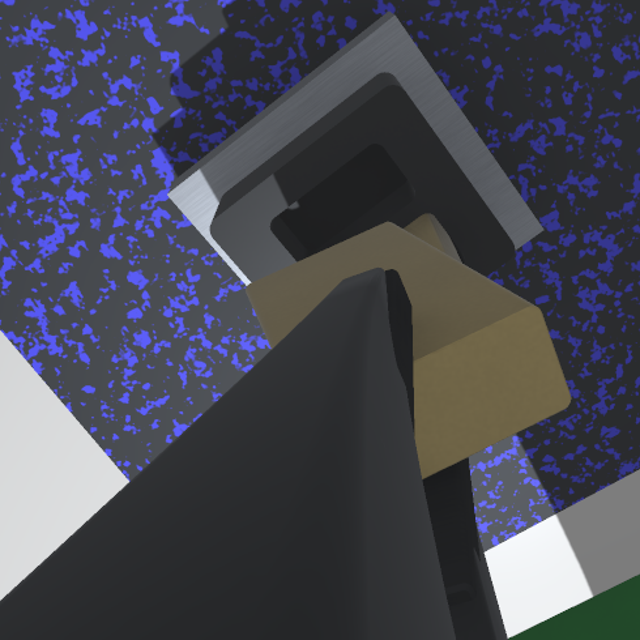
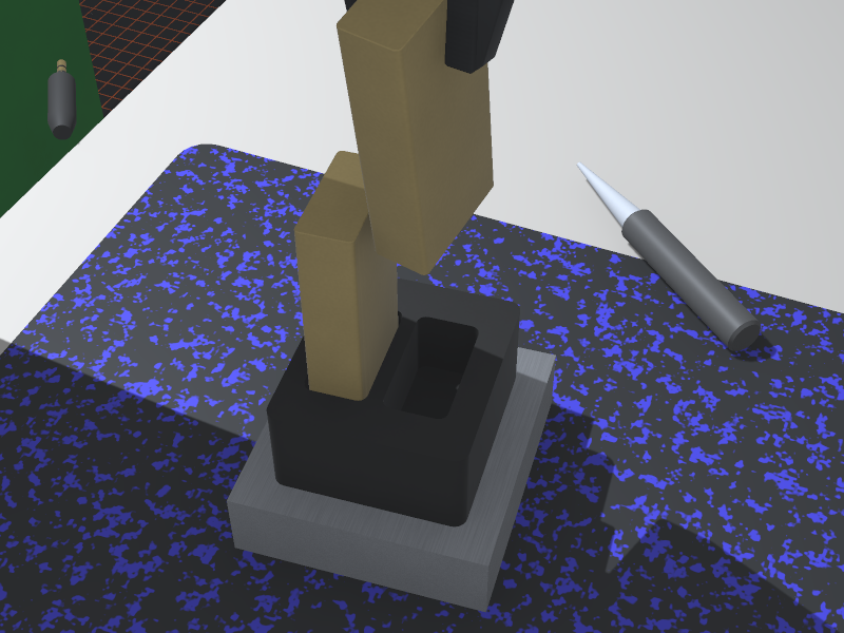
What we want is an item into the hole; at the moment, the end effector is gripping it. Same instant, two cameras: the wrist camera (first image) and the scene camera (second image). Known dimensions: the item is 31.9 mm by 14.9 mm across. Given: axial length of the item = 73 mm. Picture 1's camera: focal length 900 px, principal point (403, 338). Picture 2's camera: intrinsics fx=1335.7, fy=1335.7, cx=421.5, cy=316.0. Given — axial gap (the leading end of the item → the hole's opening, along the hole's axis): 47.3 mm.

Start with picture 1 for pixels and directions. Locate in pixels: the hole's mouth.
(342, 210)

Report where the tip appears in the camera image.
(333, 286)

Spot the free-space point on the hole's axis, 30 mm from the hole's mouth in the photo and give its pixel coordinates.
(346, 245)

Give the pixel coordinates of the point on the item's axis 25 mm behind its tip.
(360, 316)

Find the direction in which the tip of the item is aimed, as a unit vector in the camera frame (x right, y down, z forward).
[-0.26, -0.26, 0.93]

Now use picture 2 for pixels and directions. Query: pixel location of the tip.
(435, 217)

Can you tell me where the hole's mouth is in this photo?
(432, 366)

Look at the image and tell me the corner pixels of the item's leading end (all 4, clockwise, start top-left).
(443, 161), (495, 183), (426, 277), (372, 252)

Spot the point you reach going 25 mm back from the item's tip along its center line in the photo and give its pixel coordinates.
(427, 148)

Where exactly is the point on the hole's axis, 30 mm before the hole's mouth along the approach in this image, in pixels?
(432, 282)

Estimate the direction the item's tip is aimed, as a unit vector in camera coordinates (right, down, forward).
[0.07, 0.55, 0.83]

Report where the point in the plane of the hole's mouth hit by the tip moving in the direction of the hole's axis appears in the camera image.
(434, 353)

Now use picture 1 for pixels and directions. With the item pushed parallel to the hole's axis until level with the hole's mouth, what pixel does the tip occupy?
(329, 222)

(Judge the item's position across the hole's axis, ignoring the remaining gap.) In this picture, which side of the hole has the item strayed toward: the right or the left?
It has strayed toward the left.

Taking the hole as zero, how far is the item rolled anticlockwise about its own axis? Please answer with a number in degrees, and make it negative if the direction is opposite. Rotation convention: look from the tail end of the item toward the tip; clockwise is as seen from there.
-16

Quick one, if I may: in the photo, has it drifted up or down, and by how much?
Down, 3.1 mm

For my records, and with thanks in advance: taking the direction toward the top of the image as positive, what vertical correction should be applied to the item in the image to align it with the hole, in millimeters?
+3.1 mm

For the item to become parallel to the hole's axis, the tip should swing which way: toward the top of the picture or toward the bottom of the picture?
up

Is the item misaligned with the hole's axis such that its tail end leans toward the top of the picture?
yes

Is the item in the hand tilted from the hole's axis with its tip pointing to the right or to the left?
left

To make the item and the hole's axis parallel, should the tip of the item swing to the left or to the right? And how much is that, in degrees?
right, 10°
